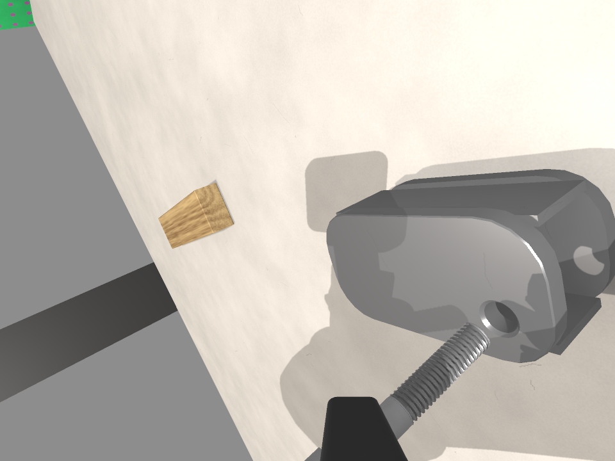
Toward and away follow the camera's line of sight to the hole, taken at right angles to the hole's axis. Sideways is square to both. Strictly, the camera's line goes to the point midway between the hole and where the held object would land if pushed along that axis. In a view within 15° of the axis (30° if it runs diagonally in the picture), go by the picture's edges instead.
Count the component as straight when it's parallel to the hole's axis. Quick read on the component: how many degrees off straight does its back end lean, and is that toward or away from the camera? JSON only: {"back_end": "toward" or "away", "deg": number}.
{"back_end": "away", "deg": 12}
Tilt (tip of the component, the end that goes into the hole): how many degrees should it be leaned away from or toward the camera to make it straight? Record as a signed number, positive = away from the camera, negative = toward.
12°
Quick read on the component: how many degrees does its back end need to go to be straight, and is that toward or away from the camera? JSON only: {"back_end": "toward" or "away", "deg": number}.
{"back_end": "toward", "deg": 12}
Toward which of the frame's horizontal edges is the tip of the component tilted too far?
Toward the top edge
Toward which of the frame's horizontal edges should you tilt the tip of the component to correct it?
Toward the bottom edge
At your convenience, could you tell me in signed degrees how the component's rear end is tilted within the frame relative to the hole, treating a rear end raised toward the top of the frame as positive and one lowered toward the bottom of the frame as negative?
-2°
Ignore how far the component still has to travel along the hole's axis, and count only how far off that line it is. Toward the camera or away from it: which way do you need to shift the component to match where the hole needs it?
Away
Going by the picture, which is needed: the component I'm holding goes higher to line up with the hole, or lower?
lower
